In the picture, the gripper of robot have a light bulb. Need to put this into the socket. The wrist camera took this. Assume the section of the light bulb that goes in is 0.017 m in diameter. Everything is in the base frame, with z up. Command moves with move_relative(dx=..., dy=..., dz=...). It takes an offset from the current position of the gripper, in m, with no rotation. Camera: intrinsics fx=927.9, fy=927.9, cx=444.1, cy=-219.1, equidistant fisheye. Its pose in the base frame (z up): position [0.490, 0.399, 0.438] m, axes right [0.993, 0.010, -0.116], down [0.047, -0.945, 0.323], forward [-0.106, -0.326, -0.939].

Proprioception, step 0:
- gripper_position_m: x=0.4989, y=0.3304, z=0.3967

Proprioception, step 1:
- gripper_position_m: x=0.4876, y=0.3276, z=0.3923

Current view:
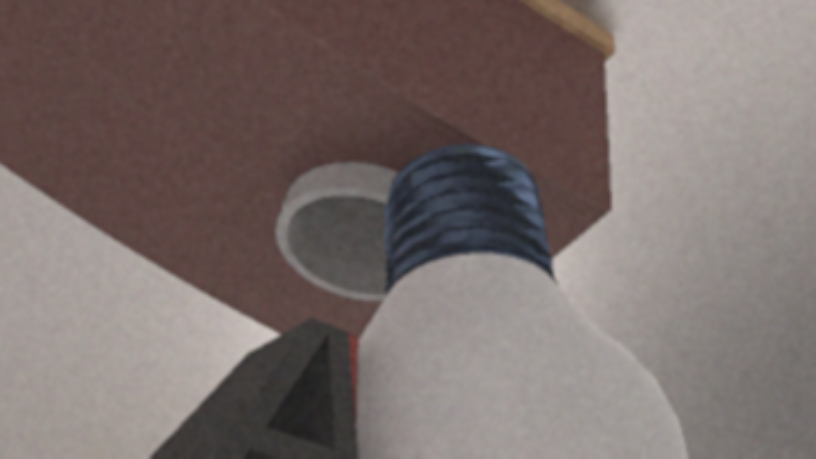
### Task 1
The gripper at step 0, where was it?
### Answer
x=0.4989, y=0.3304, z=0.3967
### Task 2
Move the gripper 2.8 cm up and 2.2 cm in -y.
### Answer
move_relative(dx=0.0000, dy=-0.0220, dz=0.0280)
